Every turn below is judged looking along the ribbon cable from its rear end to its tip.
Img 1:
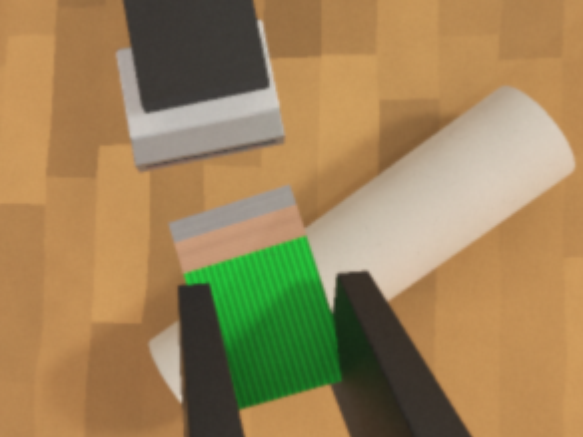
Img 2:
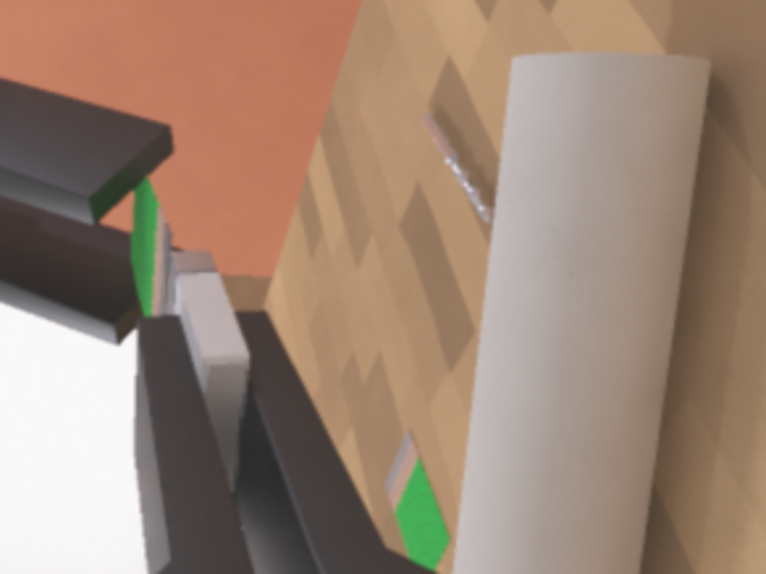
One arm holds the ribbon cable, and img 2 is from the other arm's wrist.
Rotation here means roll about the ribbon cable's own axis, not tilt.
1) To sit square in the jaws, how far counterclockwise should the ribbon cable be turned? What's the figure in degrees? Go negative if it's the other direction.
-12
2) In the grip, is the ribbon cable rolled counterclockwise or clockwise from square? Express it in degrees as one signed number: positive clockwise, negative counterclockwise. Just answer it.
-12
